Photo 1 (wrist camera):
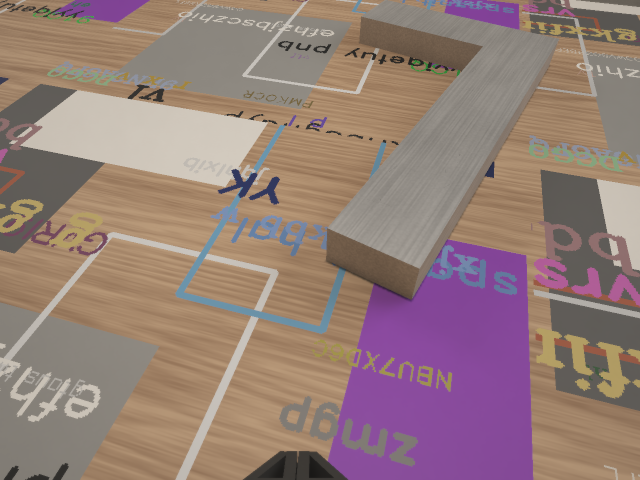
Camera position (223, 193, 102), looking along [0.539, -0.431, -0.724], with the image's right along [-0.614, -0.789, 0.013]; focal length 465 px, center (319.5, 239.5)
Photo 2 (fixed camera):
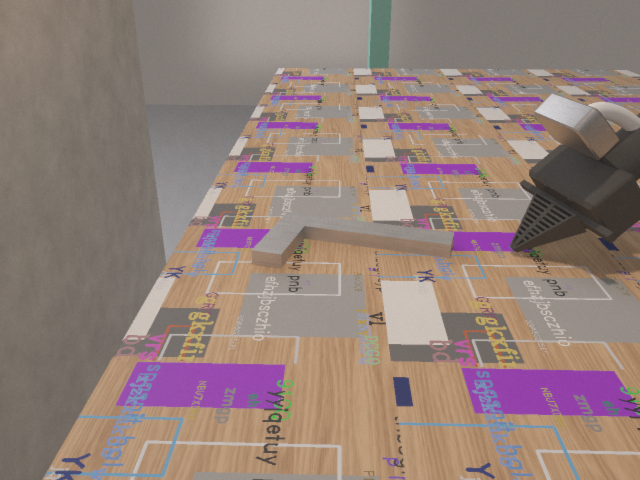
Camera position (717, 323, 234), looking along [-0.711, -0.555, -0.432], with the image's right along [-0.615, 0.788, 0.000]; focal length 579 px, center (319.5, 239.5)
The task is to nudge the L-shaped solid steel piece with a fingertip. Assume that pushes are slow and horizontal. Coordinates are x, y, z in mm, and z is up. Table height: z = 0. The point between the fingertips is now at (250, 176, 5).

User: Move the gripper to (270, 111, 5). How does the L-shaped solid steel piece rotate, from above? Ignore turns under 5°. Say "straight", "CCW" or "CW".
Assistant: straight

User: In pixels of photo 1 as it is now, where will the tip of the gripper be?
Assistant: (441, 253)

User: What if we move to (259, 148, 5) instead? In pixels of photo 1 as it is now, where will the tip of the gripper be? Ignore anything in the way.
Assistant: (370, 353)

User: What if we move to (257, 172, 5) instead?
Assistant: (292, 418)

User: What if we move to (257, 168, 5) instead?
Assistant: (307, 410)
